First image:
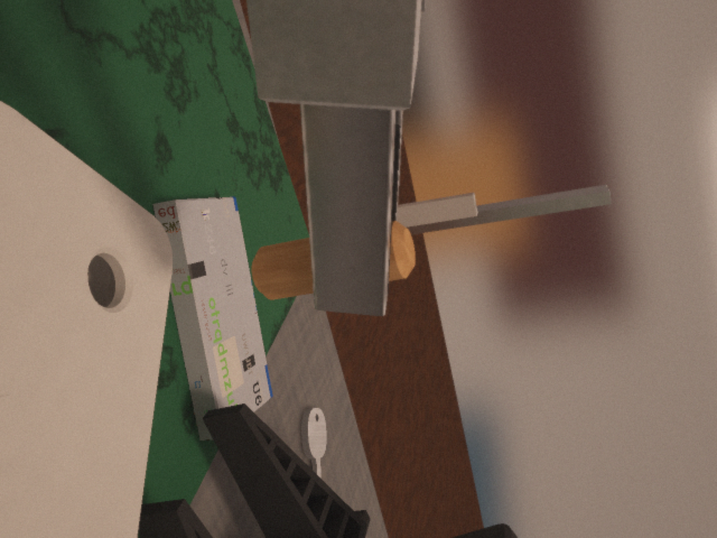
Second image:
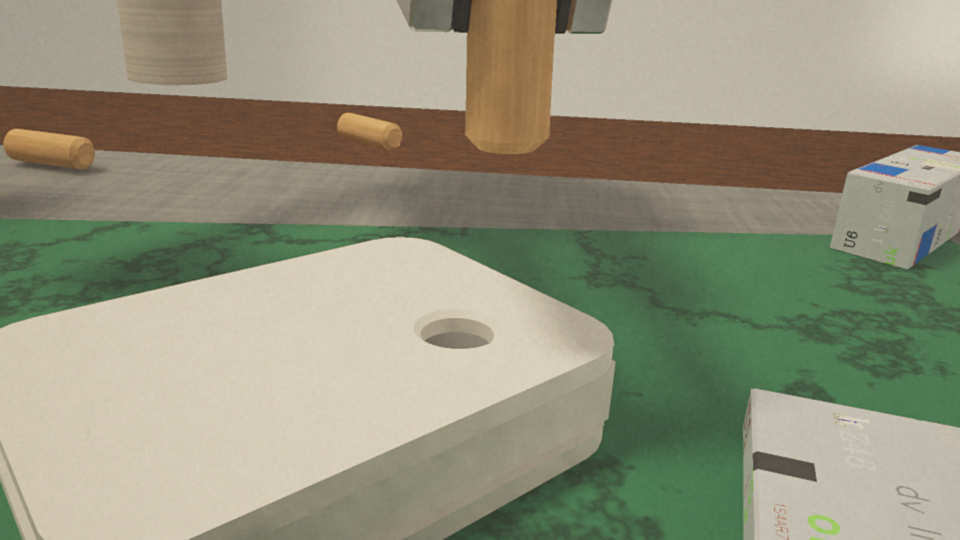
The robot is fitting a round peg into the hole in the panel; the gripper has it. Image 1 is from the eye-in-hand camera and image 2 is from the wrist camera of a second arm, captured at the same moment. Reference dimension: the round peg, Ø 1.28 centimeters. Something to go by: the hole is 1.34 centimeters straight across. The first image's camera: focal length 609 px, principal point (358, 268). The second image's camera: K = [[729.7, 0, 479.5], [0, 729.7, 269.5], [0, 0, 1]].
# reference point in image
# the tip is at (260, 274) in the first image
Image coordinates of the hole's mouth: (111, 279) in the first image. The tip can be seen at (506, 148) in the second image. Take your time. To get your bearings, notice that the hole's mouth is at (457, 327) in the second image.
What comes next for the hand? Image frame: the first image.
Move the round peg 4.0 mm toward the top of the picture and 8.8 mm to the near side. Then slide it straight in.
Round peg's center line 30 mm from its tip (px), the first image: (380, 253)
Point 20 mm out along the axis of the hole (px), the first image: (184, 268)
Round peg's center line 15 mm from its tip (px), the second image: (510, 46)
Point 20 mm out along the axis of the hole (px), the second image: (461, 222)
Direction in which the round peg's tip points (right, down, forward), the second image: [-0.02, 0.94, 0.35]
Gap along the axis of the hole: 34.7 mm
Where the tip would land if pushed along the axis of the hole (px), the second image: (495, 348)
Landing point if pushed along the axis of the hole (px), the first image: (137, 292)
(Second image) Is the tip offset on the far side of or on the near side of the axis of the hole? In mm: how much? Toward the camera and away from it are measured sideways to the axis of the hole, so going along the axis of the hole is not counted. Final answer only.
Near side, 6.9 mm
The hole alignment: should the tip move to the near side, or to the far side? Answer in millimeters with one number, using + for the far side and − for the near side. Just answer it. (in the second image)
6.9
